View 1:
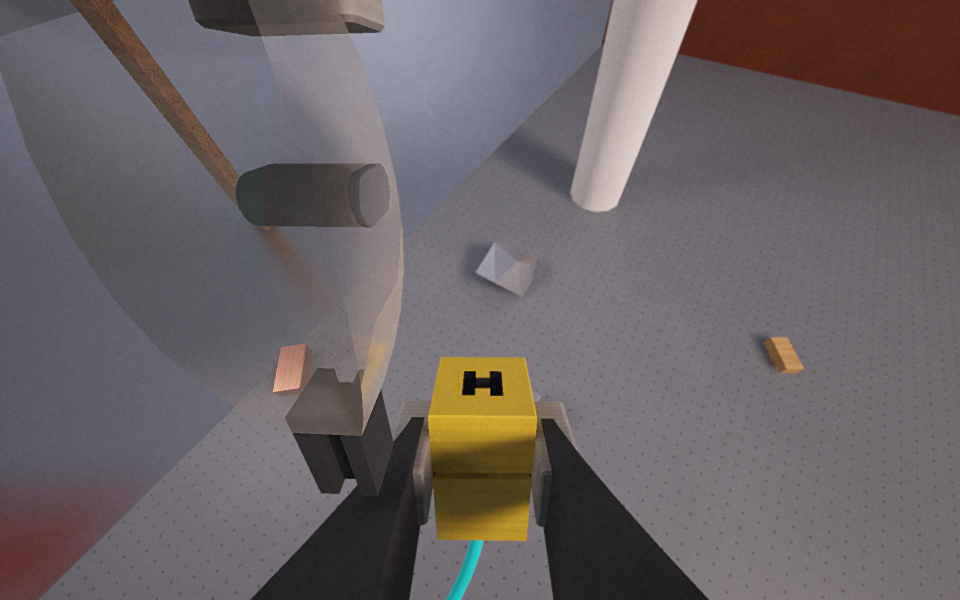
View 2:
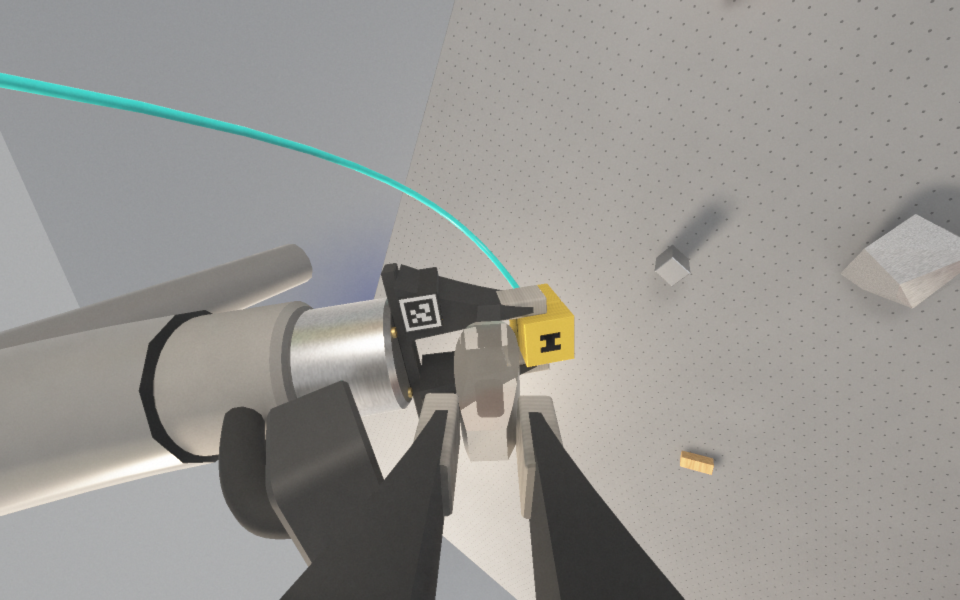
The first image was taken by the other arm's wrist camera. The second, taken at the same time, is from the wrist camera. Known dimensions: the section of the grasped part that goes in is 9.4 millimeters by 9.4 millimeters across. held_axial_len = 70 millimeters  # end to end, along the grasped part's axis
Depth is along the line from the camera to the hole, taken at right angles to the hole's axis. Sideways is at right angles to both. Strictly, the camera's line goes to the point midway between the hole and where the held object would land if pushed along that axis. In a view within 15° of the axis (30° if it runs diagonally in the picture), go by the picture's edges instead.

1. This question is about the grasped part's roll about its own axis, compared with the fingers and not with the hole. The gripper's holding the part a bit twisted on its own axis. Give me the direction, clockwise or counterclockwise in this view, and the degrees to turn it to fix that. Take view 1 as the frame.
Clockwise, 4.3°
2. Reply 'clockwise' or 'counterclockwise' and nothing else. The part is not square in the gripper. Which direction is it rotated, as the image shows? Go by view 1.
counterclockwise
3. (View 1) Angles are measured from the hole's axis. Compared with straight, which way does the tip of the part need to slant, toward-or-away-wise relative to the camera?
Toward the camera
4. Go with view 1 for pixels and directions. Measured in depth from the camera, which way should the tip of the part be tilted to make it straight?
Toward the camera
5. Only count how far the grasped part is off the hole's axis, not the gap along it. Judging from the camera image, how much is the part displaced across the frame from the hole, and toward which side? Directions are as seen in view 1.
25.8 mm toward the left
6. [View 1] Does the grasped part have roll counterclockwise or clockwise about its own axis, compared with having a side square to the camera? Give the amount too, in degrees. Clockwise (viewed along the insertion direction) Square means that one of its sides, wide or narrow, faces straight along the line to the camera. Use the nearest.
Clockwise, 35.3°
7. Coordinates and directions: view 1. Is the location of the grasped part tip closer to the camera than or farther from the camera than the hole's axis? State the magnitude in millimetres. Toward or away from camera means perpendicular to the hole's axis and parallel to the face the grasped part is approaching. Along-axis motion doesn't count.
Closer, 22.7 mm
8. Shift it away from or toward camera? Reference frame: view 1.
Away
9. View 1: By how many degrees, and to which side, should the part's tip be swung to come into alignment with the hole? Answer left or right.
2.3 degrees, left
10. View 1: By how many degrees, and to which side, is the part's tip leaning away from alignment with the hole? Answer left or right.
2.3 degrees, right
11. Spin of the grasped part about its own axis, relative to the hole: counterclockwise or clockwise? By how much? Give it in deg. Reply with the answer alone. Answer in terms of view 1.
Clockwise, 2.7°
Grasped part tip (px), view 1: (360, 468)
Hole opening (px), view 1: (482, 382)
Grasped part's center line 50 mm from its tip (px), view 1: (255, 161)
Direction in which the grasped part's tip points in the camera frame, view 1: [0.01, 0.85, 0.53]
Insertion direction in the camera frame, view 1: [0.00, 0.92, 0.39]
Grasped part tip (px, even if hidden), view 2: (489, 314)
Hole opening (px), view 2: (550, 342)
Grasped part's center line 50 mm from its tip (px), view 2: (488, 390)
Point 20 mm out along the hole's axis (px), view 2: (565, 367)
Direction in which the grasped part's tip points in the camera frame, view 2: [0.03, -0.42, 0.91]
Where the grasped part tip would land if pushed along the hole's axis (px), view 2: (488, 312)
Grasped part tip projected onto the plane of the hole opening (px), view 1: (361, 477)
